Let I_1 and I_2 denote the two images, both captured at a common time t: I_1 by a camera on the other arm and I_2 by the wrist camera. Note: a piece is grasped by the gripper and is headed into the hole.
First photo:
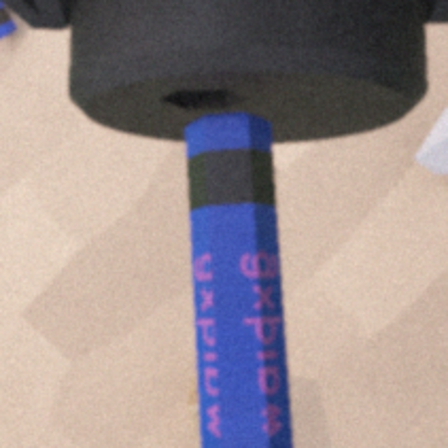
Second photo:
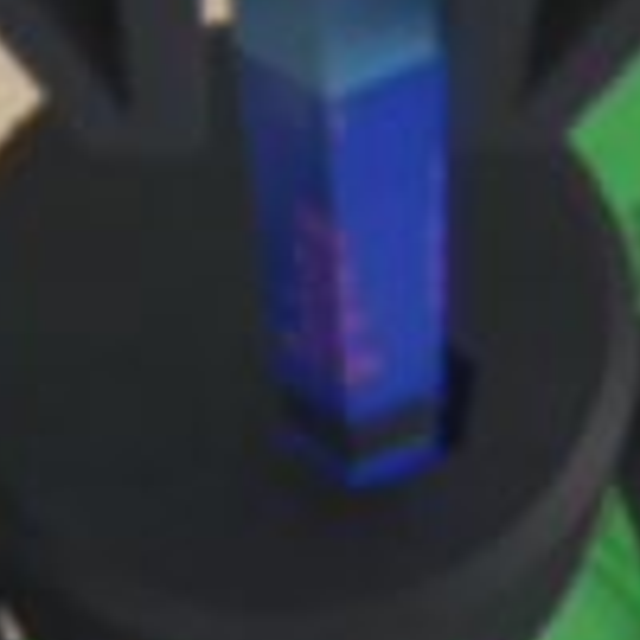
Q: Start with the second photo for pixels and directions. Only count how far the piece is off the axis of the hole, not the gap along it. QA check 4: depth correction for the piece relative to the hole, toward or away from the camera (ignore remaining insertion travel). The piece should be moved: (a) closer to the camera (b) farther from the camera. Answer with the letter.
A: b
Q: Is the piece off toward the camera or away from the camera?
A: toward the camera
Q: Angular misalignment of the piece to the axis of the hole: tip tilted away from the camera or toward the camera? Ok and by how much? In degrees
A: 1 deg away
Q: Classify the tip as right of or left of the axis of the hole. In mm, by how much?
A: 1.5 mm left
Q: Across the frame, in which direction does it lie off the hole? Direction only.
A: left
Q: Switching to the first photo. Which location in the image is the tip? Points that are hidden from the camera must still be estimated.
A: [227, 121]
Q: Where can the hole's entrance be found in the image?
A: [204, 99]
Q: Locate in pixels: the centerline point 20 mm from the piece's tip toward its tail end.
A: [239, 319]
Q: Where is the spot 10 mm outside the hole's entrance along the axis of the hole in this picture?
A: [203, 193]
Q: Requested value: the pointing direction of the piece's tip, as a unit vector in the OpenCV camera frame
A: [-0.04, -0.98, 0.19]
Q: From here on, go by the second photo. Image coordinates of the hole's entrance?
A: [393, 393]
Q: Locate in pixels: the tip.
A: [362, 411]
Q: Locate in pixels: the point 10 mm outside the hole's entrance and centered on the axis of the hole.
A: [402, 311]
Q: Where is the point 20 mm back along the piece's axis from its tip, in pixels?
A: [352, 242]
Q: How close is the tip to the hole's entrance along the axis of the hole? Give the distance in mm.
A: 2.7 mm
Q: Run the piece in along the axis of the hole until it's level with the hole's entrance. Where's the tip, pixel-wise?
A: [361, 431]
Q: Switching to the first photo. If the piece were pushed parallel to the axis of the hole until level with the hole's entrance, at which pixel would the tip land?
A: [227, 96]
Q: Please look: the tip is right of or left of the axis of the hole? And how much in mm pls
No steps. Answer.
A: 2.4 mm right
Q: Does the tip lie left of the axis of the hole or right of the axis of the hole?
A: right
